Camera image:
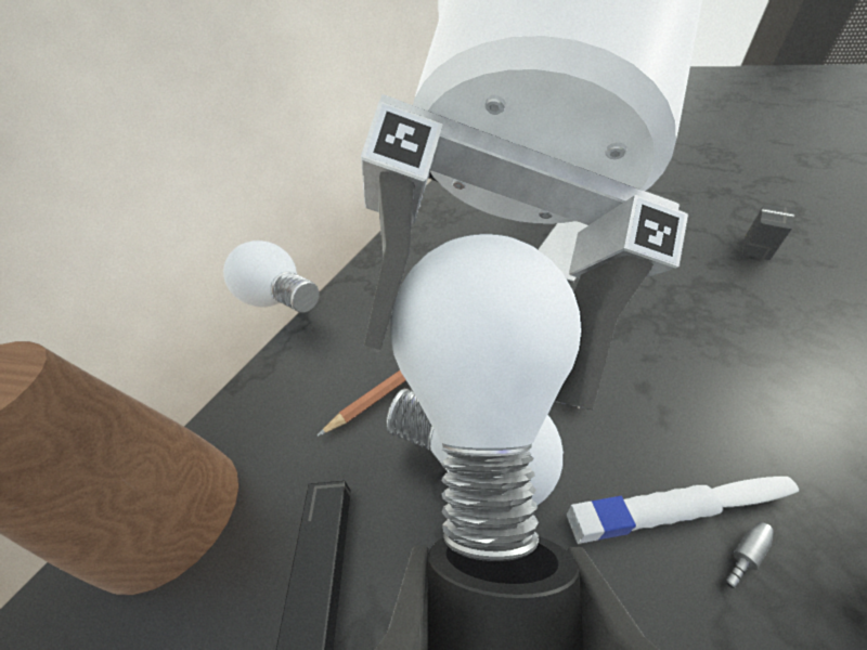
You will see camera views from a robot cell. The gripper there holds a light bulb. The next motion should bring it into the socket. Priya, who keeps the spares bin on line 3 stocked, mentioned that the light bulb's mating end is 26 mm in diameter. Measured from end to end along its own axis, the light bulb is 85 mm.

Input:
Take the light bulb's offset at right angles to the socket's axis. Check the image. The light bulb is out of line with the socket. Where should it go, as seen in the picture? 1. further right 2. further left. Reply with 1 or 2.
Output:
1

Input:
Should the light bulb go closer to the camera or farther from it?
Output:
Closer
